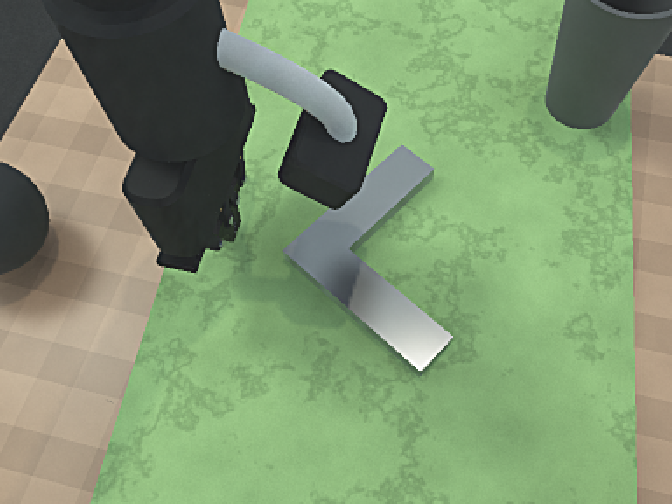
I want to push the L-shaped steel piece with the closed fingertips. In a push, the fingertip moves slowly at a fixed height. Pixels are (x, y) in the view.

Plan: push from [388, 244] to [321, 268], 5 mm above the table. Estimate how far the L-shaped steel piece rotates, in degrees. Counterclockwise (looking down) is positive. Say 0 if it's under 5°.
0
